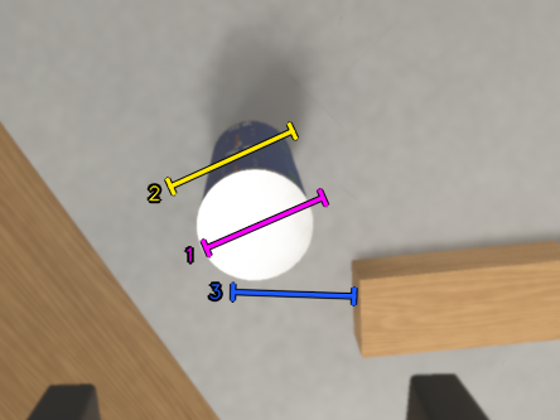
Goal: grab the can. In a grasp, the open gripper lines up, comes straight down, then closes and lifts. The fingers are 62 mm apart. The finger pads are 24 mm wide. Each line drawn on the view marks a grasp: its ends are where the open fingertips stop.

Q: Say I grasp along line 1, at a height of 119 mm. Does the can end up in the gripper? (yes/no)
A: yes
